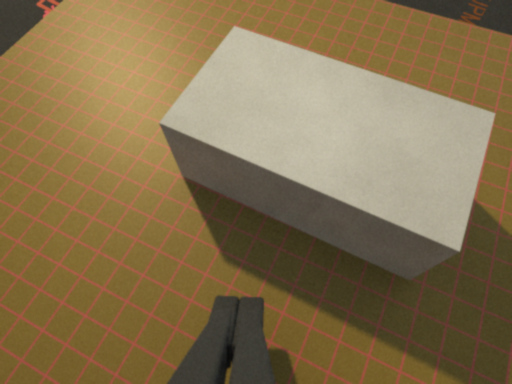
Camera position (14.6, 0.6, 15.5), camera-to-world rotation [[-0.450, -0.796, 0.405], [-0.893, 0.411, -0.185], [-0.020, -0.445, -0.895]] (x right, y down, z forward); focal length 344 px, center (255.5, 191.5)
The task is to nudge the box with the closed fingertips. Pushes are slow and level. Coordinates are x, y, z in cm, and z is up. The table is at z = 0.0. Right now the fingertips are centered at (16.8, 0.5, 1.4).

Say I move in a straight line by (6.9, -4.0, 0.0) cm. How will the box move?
It slides, and turns clockwise by about 30° (seen from above).

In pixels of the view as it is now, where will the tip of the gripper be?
(253, 139)

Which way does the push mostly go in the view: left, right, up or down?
up

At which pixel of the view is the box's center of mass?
(318, 148)

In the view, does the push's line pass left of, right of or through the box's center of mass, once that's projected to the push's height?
Left of it

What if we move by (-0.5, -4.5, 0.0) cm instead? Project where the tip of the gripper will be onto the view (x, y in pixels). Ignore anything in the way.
(342, 265)

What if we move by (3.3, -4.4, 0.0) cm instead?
(294, 193)
